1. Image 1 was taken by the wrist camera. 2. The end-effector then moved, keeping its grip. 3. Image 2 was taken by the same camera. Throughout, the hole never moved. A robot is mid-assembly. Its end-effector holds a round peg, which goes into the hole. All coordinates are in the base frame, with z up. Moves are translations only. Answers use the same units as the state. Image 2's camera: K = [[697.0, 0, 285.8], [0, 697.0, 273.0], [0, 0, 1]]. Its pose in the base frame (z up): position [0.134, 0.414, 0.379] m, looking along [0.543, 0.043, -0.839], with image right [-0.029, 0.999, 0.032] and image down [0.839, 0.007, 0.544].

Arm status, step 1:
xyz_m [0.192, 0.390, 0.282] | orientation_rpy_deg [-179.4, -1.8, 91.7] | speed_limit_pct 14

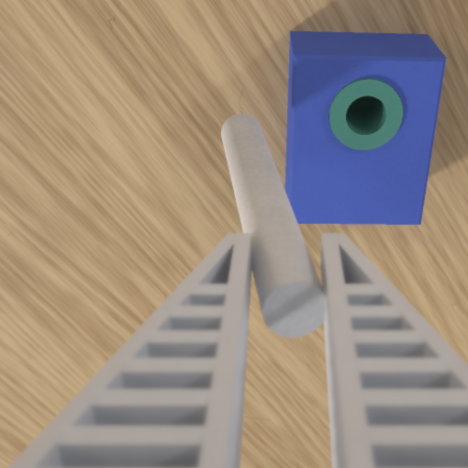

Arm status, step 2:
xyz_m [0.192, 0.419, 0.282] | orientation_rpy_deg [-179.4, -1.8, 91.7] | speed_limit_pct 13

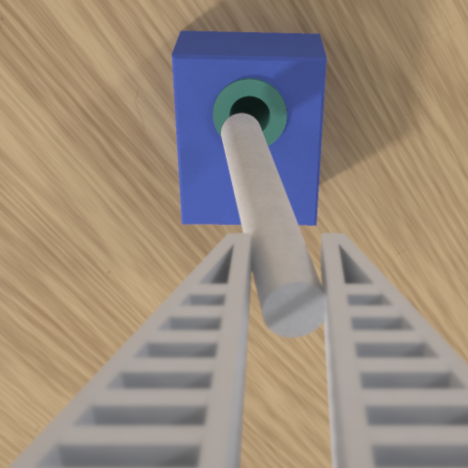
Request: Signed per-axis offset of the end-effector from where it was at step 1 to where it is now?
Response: [0.000, 0.029, 0.000]
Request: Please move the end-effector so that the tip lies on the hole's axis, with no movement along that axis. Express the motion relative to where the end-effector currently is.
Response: [-0.002, 0.002, 0.000]
